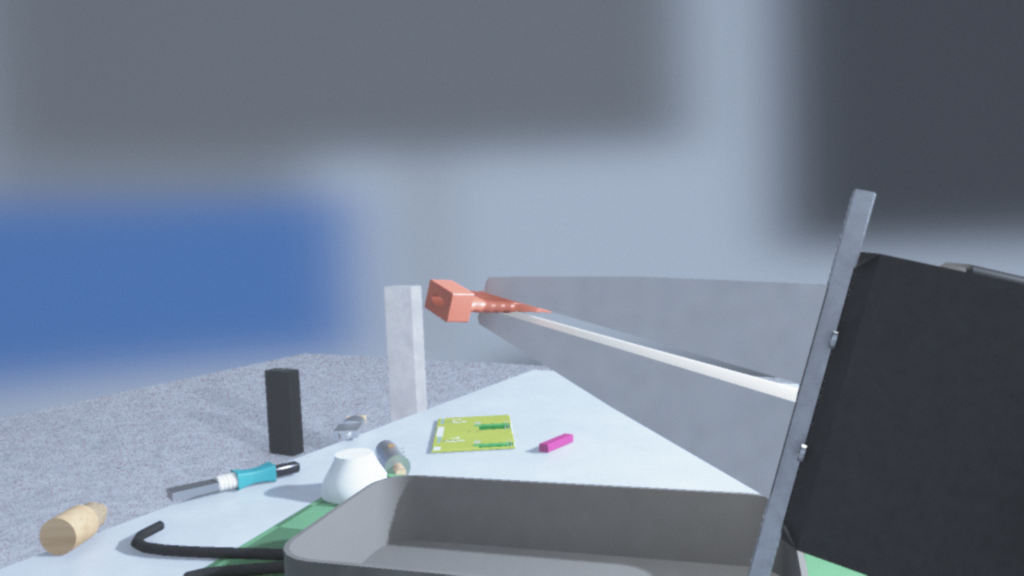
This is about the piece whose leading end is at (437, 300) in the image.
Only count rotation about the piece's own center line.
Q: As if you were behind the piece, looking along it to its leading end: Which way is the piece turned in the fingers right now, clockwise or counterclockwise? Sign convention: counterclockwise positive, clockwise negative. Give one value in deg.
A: 6

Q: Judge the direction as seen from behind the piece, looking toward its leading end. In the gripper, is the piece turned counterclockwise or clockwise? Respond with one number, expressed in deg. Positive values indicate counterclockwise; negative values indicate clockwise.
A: 6
